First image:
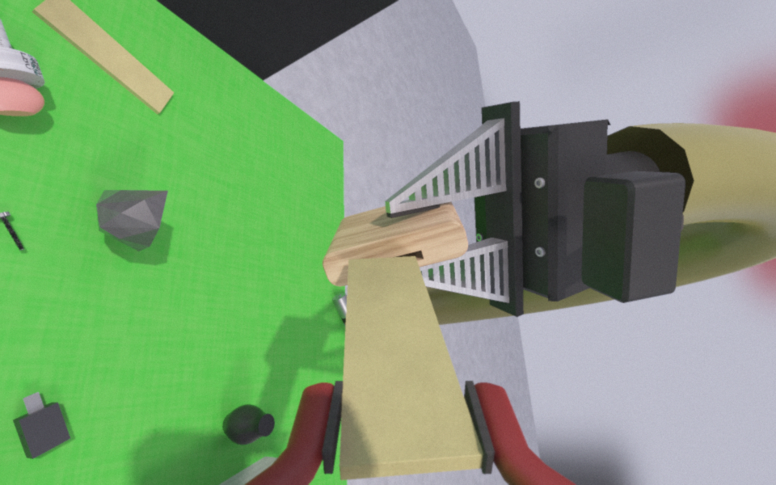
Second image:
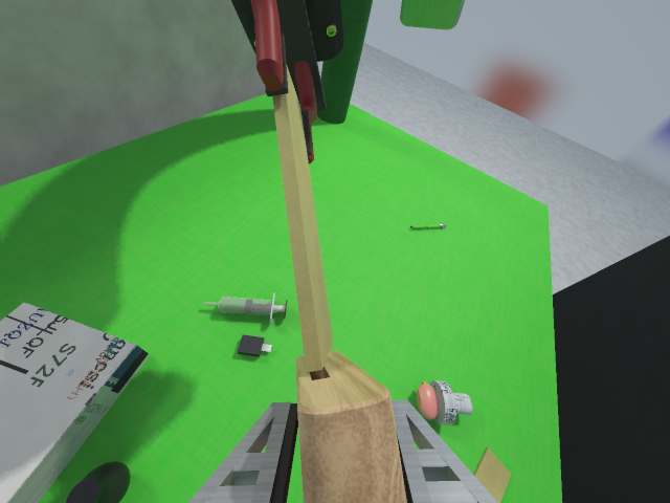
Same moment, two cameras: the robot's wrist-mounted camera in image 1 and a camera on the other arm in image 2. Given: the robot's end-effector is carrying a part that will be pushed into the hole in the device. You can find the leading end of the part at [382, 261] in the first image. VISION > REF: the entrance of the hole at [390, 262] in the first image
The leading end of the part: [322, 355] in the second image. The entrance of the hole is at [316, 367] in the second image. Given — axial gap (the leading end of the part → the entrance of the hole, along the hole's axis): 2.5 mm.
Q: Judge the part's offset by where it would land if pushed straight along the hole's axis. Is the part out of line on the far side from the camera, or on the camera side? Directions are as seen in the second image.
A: On the far side from the camera, 3.0 mm.

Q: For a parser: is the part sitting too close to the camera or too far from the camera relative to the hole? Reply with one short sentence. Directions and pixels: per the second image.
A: It is too far from the camera.

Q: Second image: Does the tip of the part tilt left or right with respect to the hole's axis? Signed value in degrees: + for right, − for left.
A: 2.4

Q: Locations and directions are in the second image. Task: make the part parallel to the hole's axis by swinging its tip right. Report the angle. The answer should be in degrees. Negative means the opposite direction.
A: -2.4

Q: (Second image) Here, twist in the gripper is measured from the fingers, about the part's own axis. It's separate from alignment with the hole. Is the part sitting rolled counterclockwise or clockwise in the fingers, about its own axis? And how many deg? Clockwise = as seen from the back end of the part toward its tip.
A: 1.1° counterclockwise

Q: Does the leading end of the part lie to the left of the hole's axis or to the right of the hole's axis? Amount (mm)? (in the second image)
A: 2.1 mm right

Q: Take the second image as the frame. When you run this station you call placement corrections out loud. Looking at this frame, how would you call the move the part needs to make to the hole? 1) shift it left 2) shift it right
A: 1

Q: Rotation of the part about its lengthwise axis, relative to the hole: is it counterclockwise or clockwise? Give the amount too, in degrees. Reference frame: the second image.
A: 15.1° clockwise

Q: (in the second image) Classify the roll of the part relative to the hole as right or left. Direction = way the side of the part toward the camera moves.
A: left

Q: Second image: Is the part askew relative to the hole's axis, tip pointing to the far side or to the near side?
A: far side
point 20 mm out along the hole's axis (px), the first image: [389, 284]
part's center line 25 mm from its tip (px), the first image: [386, 291]
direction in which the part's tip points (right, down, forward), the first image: [-0.08, -0.38, 0.92]
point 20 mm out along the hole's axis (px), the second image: [309, 295]
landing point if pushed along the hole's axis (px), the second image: [323, 364]
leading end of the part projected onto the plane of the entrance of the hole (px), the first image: [382, 259]
